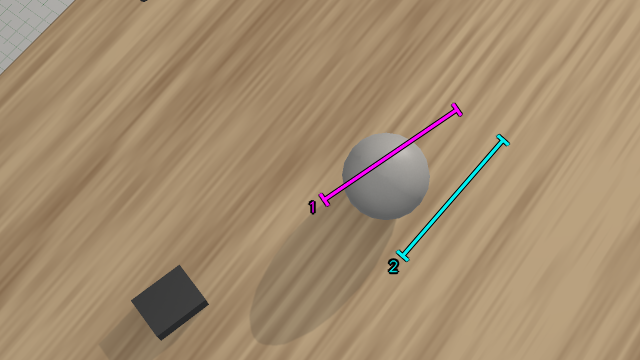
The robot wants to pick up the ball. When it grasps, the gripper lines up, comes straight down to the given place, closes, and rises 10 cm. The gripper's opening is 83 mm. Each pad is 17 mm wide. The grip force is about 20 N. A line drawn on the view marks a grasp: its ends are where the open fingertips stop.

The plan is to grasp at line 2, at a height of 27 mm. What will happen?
The fingers miss it, and close on air.
